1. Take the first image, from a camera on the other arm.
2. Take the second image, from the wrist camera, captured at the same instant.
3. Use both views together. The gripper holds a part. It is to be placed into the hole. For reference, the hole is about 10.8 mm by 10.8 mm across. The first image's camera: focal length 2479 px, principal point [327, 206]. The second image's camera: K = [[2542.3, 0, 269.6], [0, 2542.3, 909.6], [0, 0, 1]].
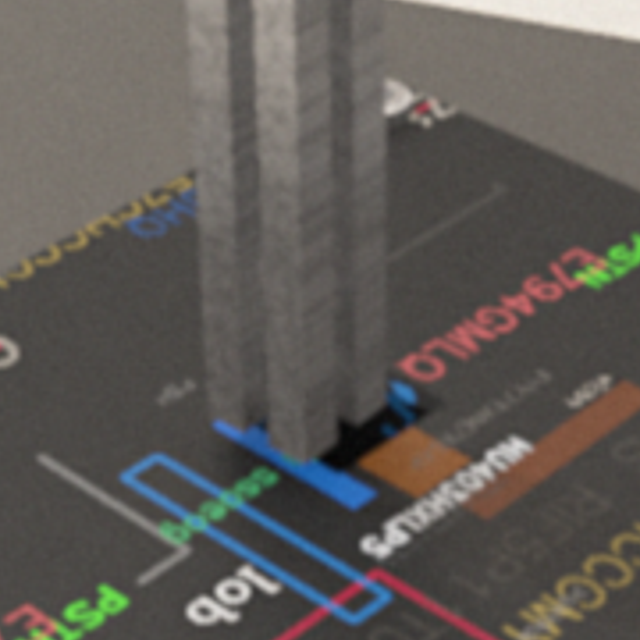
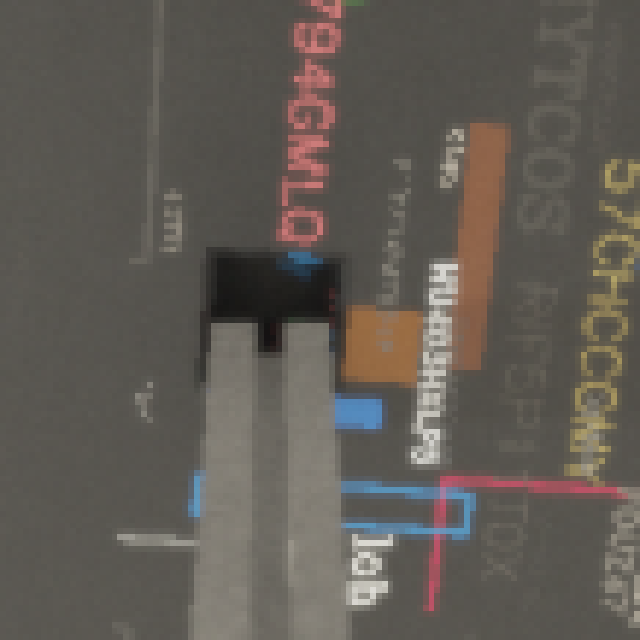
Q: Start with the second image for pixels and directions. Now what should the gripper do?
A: Twist the part 4 degrees clockwise, as seen from its back end. Move the part 4.3 mm toward the camera. Then slide it straight in.
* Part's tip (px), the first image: [297, 409]
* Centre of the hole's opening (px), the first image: [335, 405]
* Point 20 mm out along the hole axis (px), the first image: [332, 195]
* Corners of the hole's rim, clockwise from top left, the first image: [240, 408], [333, 350], [430, 402], [338, 464]
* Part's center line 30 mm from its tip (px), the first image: [288, 77]
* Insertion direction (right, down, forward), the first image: [0.02, 0.85, 0.53]
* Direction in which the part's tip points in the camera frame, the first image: [0.02, 0.85, 0.53]
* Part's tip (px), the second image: [270, 380]
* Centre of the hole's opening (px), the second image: [274, 325]
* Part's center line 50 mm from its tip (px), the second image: [270, 600]
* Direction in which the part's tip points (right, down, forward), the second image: [0.00, -0.49, 0.87]
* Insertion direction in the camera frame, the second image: [0.00, -0.49, 0.87]
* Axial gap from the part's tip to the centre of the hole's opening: 2.0 mm
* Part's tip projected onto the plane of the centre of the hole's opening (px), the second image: [270, 373]
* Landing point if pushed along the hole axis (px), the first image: [298, 429]
